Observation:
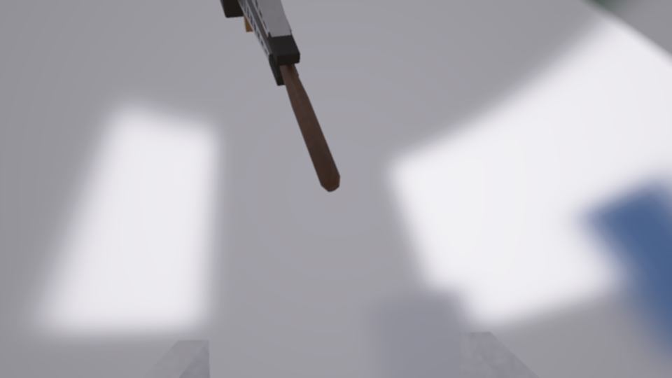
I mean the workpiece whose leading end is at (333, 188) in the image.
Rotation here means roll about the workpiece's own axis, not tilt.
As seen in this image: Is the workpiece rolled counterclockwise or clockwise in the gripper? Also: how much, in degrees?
28.4° clockwise

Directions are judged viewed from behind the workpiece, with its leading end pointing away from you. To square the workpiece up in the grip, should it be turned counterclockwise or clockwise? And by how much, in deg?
28.4° clockwise

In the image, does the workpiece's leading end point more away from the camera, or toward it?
Toward
